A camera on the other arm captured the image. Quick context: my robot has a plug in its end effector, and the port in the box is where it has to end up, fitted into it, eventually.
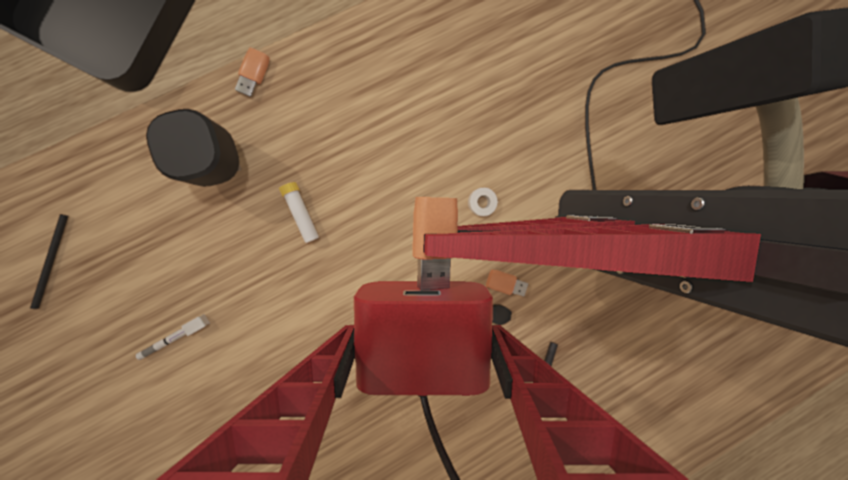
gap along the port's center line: 0 mm
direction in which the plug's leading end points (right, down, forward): [-0.03, 0.99, 0.14]
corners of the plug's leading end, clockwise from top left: (416, 287), (445, 285), (450, 288), (420, 290)
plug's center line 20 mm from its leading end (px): (435, 236)

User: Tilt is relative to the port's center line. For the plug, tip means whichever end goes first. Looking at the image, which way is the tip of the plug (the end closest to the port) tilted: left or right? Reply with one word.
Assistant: left

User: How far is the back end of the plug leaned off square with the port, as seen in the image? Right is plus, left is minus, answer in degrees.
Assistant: 2°

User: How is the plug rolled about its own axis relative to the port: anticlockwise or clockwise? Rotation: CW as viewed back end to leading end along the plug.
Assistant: anticlockwise
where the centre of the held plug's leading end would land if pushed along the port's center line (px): (433, 288)
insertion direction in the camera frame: [0.00, 0.99, 0.15]

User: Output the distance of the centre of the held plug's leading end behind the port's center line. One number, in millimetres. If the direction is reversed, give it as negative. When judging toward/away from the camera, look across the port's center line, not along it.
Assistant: +5

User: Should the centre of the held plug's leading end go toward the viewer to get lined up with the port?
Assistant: yes
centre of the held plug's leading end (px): (433, 287)
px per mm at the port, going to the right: 2.7
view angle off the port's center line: 73°

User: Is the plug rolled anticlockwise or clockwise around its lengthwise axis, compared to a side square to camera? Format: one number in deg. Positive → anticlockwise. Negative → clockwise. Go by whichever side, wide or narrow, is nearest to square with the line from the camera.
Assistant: +22
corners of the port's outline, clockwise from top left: (405, 291), (438, 291), (438, 294), (404, 294)
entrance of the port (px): (421, 292)
